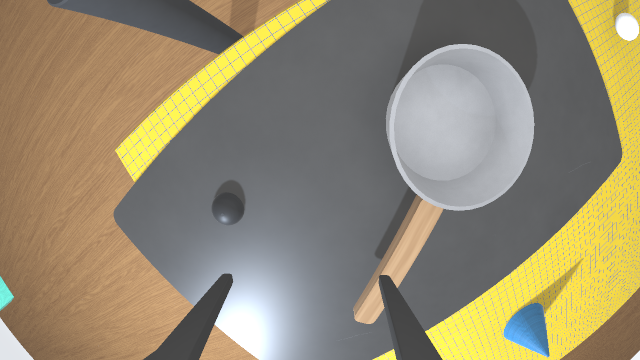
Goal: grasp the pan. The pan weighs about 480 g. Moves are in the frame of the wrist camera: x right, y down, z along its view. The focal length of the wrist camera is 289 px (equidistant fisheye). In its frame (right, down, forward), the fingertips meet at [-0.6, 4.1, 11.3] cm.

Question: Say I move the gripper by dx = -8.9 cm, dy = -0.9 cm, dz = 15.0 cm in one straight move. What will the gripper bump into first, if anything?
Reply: Nothing

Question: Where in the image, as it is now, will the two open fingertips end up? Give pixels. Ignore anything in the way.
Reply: [192, 212] and [250, 213]
